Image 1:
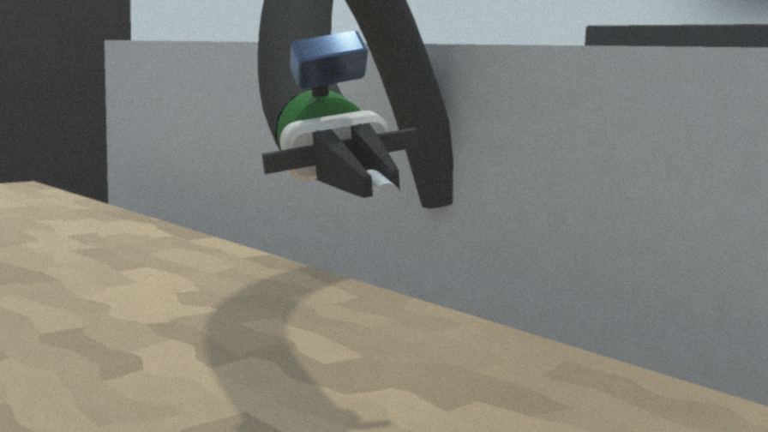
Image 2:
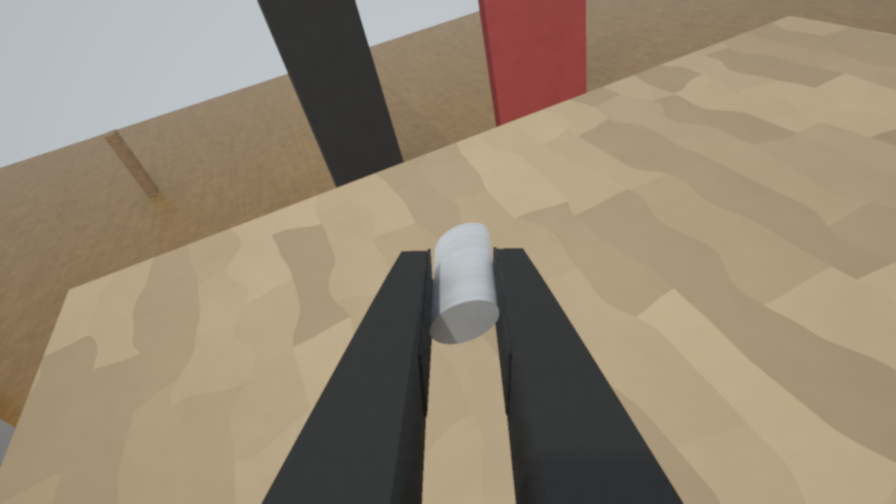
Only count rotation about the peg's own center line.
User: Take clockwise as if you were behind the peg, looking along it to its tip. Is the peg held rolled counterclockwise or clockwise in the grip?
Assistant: Counterclockwise

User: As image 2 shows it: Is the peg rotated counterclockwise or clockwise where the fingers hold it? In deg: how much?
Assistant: Counterclockwise, 30 degrees

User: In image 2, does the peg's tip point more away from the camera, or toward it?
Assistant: Away

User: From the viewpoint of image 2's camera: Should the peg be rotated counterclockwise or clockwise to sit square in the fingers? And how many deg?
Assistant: Clockwise, 30 degrees

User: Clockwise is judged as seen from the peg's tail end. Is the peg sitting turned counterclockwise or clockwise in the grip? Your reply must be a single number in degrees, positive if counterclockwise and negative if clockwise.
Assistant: 30
